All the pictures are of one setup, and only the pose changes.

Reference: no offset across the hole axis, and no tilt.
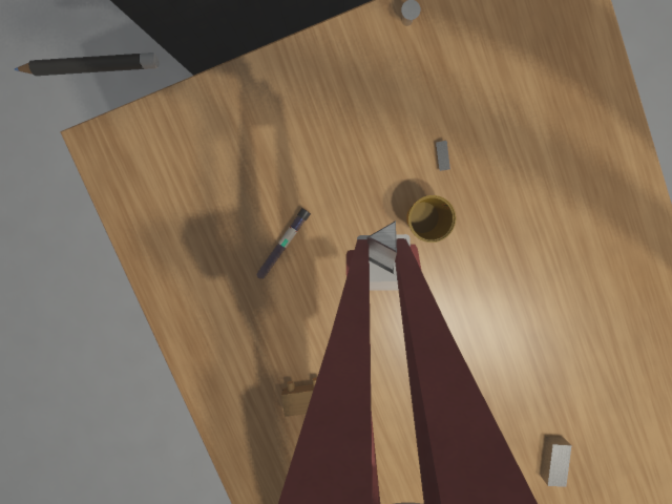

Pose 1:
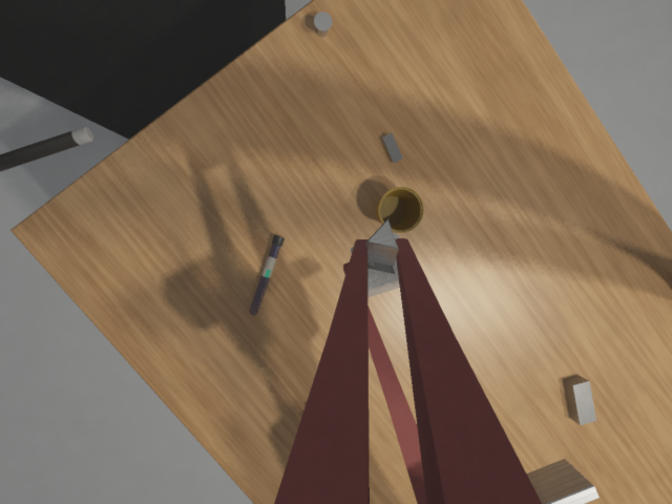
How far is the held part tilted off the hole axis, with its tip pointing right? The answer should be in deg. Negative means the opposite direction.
0

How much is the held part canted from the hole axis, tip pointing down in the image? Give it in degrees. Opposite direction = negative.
0

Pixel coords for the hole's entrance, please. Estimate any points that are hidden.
(381, 261)

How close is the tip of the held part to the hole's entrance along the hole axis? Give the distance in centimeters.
Unclear when looking along the axis: roughly 0.10 to 1.90 cm. A look from the side would settle it.

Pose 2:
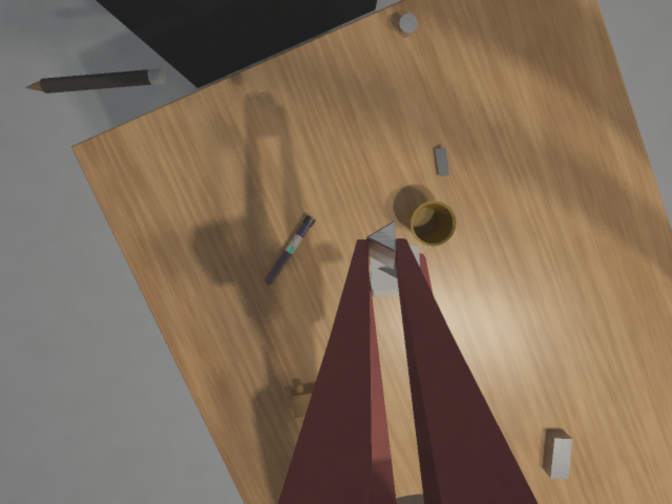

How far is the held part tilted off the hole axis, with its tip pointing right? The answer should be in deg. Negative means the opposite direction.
+1

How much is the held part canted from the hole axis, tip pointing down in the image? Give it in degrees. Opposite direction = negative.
0

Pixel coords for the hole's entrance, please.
(395, 267)

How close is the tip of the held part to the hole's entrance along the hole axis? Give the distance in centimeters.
Unclear when looking along the axis: roughly 1.10 to 3.00 cm. A look from the side would settle it.

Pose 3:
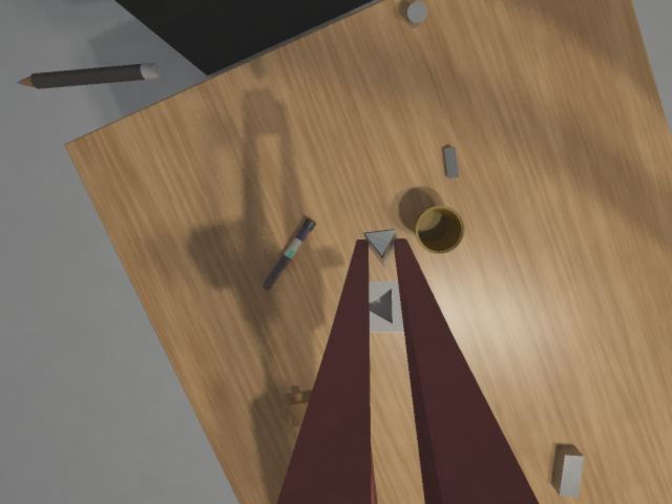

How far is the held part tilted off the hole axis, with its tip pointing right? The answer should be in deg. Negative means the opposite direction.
+2

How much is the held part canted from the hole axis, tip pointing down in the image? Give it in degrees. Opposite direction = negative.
-2

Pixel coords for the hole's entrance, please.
(381, 306)

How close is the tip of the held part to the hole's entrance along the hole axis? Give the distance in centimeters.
Unclear when looking along the axis: roughly 0.00 to 1.00 cm. A look from the side would settle it.

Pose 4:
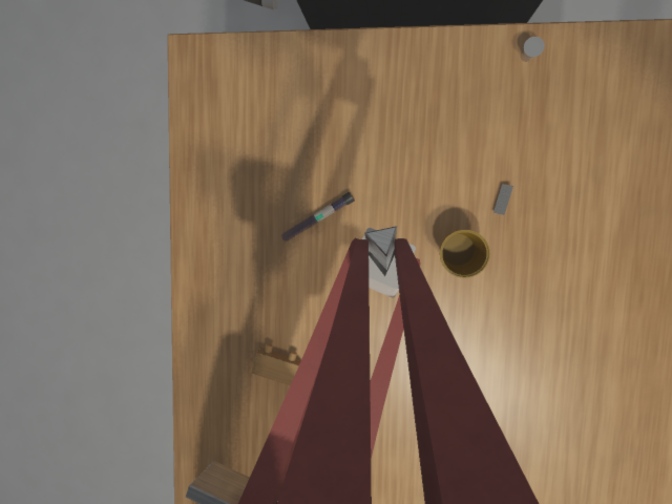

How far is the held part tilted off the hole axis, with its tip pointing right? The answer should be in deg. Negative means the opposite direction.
+3

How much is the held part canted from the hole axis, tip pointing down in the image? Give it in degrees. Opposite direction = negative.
-3

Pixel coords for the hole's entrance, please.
(382, 257)

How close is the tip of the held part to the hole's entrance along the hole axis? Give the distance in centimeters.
Unclear when looking along the axis: roughly 0.00 to 1.30 cm. A look from the side would settle it.

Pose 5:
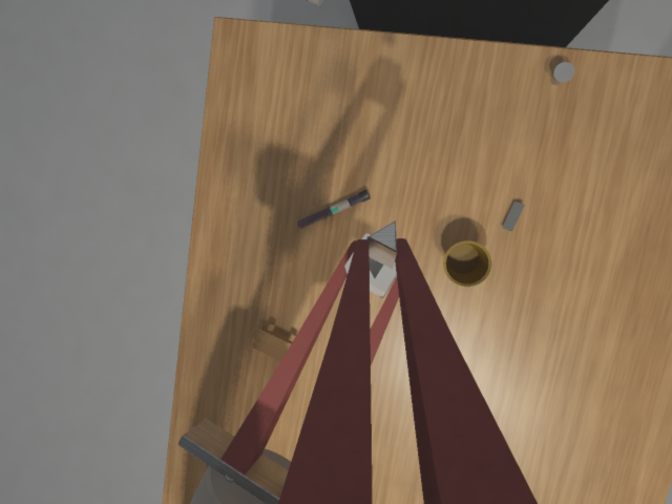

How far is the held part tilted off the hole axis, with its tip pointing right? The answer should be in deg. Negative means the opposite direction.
0

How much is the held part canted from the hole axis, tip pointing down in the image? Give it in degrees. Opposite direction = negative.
0

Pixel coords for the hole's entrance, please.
(375, 261)

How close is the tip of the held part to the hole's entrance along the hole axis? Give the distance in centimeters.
Unclear when looking along the axis: roughly 1.40 to 3.40 cm. A look from the side would settle it.

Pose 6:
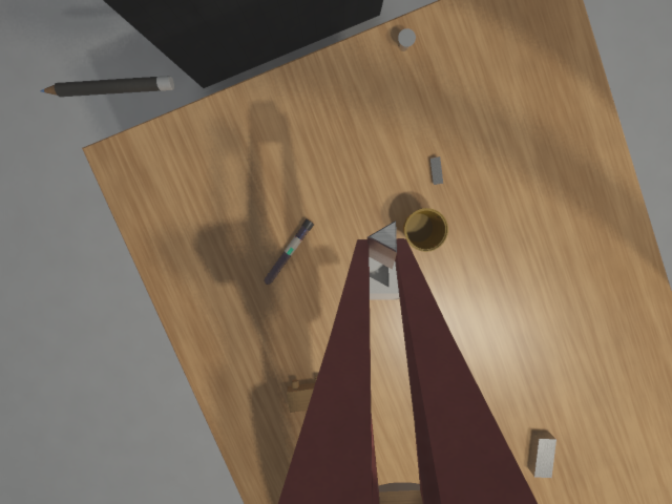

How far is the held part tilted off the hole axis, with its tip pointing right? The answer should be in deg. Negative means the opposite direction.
0

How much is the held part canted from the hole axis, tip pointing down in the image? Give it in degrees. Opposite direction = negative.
0

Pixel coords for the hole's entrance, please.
(380, 273)

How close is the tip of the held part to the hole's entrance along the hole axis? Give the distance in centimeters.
Unclear when looking along the axis: roughly 2.90 to 5.00 cm. A look from the side would settle it.

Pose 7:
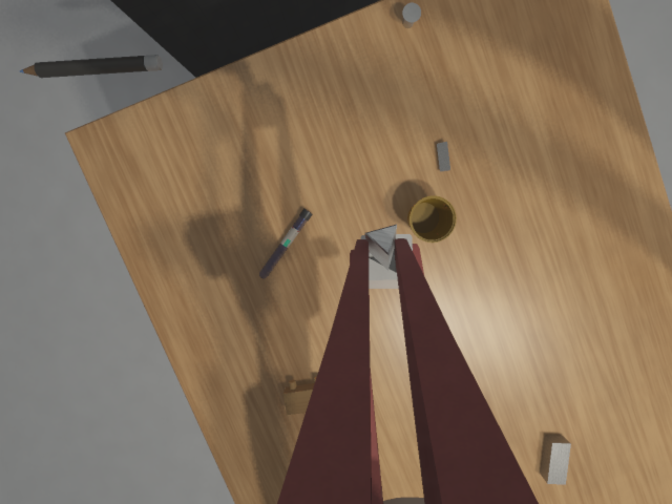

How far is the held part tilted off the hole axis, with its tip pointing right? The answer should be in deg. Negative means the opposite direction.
+2

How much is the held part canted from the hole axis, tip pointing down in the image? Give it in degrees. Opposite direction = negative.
-1

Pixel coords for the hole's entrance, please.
(386, 256)

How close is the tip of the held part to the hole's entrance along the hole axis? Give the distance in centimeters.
Unclear when looking along the axis: roughly 0.00 to 1.80 cm. A look from the side would settle it.
